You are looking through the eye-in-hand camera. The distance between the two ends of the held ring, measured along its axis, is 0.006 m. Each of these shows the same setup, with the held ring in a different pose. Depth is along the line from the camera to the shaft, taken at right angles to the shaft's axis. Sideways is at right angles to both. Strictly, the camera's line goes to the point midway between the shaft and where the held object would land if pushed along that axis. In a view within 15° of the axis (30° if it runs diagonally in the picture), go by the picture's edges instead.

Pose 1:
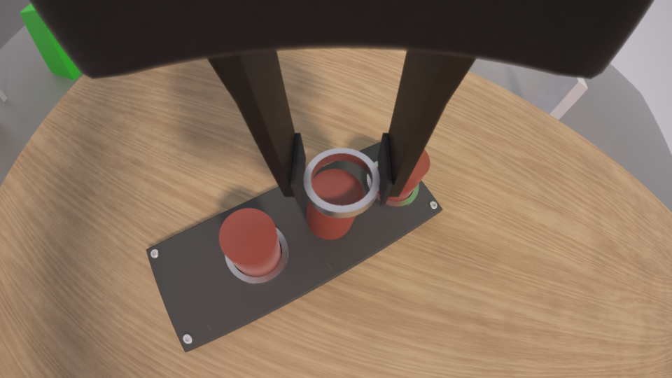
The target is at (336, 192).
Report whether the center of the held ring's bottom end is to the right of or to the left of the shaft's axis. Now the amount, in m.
0.0012 m right
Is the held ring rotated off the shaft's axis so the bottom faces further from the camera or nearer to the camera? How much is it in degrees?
0.5° nearer
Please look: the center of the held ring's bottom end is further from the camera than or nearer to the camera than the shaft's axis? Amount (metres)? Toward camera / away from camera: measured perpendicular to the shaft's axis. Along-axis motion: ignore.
0.0023 m further
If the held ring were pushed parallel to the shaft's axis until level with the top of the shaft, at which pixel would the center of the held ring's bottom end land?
(340, 189)

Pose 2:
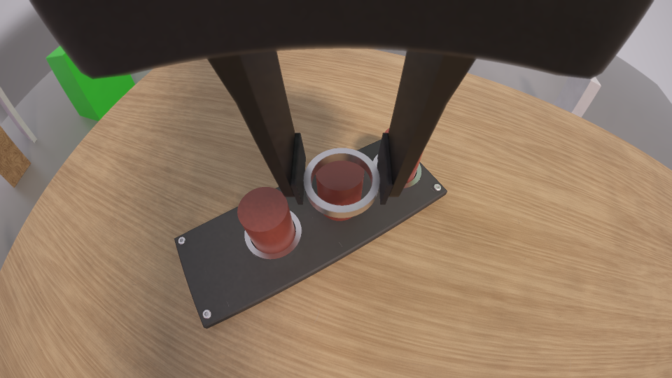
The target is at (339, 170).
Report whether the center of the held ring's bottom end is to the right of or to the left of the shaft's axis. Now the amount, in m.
0.0009 m right
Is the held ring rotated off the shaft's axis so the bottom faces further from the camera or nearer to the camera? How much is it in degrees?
4.3° further
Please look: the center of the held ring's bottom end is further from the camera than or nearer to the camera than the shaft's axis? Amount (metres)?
0.0174 m nearer
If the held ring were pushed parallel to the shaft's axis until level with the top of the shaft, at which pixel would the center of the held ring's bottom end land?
(341, 199)

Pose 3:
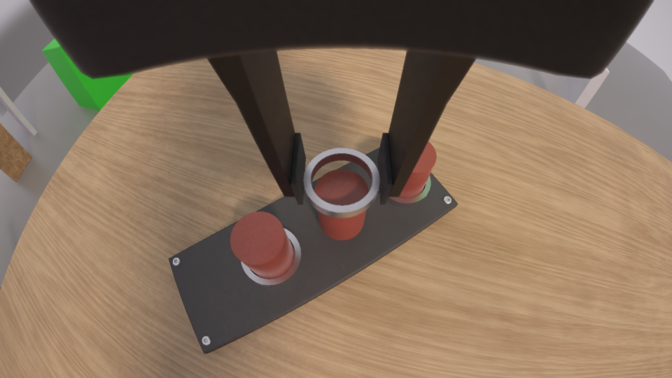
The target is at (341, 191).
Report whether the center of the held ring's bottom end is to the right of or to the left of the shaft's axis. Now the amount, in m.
0.0000 m
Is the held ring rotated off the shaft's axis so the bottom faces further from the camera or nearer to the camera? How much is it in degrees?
0.0°
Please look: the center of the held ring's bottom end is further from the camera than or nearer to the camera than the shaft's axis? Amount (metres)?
0.0000 m
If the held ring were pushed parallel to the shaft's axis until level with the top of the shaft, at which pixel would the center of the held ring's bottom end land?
(341, 191)

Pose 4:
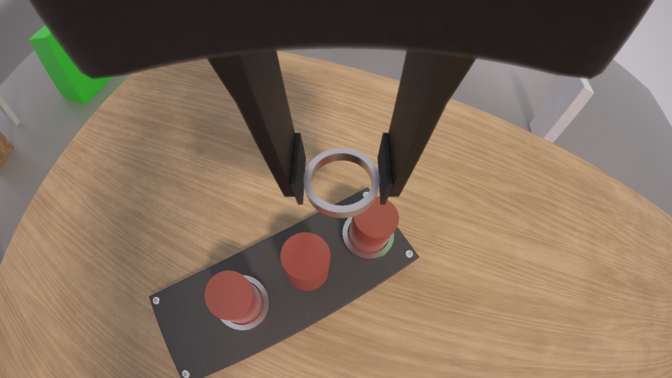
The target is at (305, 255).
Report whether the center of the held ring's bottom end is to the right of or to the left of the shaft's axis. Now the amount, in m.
0.0151 m right
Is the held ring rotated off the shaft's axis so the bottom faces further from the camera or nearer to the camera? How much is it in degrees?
0.3° further
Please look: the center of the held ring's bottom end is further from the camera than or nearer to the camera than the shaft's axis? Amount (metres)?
0.0241 m further
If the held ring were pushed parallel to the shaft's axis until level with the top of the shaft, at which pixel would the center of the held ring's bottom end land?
(337, 213)

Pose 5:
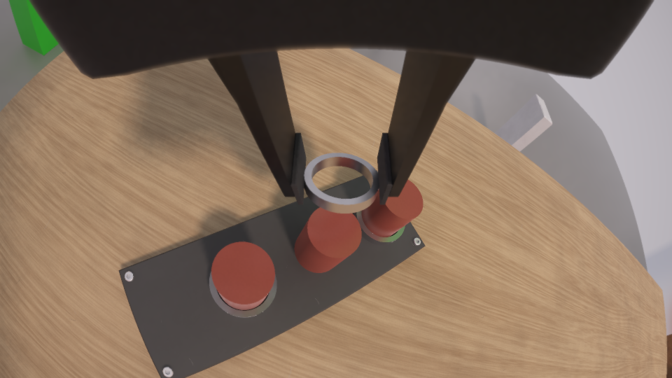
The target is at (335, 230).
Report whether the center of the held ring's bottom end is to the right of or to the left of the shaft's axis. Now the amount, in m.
0.0099 m left
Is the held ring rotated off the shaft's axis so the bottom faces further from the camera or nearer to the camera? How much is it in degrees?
6.7° nearer
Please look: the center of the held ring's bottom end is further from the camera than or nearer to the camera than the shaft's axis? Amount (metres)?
0.0145 m further
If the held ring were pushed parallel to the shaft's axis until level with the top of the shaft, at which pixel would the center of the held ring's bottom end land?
(334, 195)

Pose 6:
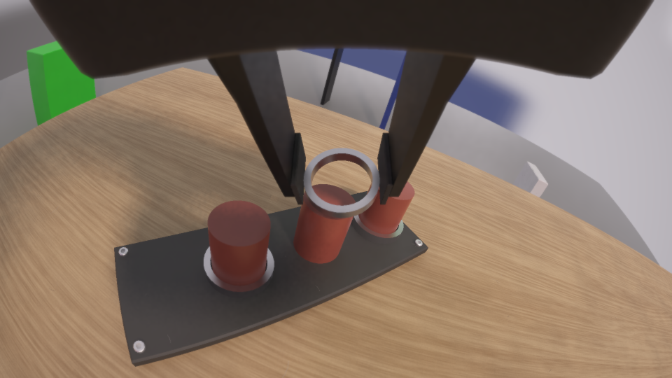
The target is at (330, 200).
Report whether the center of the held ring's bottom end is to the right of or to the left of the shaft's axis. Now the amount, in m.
0.0026 m right
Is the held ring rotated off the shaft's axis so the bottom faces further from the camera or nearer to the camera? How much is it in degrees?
26.1° further
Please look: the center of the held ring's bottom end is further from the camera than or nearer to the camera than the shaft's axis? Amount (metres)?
0.0006 m further
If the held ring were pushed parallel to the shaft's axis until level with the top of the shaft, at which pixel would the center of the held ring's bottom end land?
(336, 201)

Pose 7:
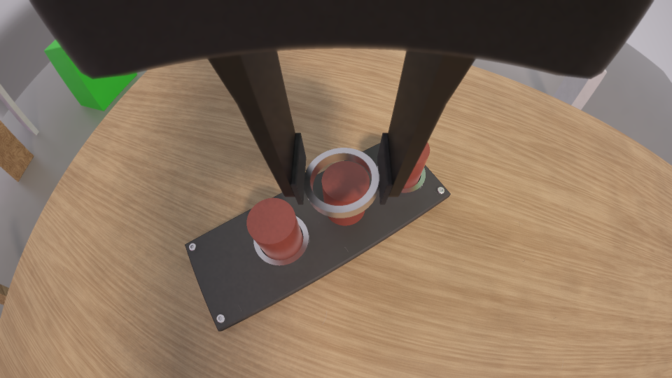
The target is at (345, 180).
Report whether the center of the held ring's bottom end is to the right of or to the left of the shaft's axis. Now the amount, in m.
0.0016 m left
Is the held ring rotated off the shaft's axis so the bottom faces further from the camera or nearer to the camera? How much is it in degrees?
0.6° further
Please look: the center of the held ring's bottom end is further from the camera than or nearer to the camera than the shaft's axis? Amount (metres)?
0.0136 m nearer
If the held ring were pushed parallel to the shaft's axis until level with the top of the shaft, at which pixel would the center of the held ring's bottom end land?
(342, 203)

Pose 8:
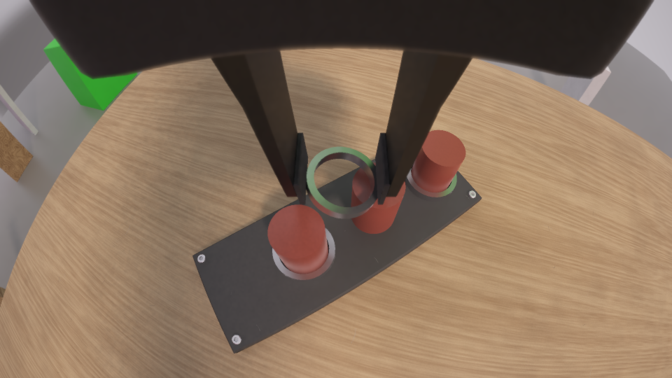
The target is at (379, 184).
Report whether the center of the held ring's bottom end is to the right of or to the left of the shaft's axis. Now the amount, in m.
0.0167 m left
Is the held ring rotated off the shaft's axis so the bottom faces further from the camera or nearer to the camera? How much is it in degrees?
2.2° further
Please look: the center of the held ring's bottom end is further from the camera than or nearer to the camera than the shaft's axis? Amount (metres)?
0.0053 m nearer
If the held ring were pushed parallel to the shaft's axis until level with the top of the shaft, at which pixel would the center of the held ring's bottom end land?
(342, 190)
